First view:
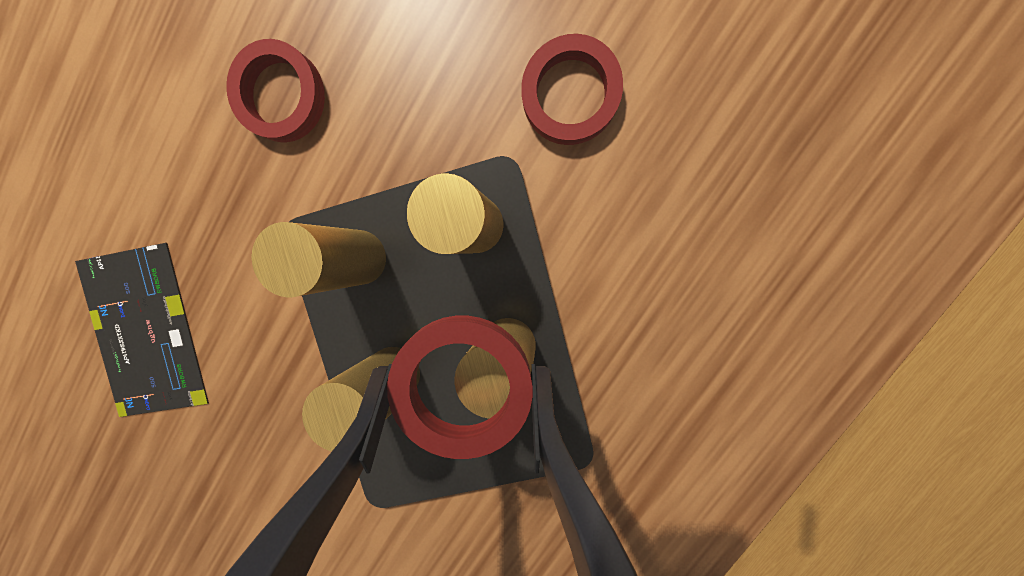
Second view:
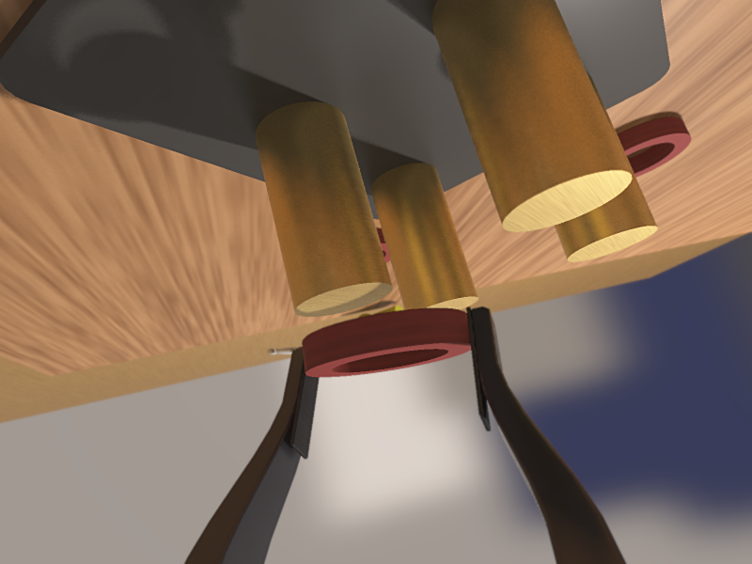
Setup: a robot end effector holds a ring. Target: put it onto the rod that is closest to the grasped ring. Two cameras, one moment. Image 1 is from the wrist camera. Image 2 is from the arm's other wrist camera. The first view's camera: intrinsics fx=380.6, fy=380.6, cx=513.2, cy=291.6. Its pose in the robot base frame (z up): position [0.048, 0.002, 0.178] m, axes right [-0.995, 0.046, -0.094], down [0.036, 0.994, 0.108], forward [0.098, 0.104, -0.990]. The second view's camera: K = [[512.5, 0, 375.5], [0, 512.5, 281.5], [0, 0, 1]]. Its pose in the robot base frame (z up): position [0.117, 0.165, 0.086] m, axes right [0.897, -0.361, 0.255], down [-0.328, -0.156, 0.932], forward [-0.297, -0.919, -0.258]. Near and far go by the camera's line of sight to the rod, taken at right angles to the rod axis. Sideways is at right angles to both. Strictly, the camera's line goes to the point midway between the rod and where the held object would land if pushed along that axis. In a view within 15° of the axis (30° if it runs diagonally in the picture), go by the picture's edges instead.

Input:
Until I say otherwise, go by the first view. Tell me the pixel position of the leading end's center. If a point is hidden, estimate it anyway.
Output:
(463, 381)

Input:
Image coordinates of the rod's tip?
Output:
(491, 382)

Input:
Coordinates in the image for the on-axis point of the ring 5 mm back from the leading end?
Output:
(461, 387)

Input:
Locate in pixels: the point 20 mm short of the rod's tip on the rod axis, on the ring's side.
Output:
(481, 406)

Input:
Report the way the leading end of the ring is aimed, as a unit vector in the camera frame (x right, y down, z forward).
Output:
[0.00, -0.15, 0.99]

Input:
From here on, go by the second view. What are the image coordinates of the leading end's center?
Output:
(385, 330)

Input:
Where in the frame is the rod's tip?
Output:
(344, 300)

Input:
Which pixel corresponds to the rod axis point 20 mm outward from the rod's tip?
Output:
(363, 376)

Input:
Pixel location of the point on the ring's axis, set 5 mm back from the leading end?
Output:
(388, 349)

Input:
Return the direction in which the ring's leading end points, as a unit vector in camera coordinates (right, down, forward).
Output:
[-0.15, -0.95, 0.27]

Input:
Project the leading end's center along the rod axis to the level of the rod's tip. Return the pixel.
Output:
(375, 293)

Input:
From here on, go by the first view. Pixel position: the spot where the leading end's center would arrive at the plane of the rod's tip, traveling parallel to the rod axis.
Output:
(470, 371)

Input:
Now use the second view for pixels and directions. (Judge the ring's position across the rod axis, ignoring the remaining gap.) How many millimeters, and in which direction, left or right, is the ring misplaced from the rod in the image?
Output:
8 mm, right

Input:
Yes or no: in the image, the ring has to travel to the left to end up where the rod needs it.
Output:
Yes

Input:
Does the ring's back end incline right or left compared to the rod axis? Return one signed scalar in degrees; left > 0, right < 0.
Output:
6

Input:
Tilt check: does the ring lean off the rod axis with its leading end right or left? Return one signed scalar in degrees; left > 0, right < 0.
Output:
-6
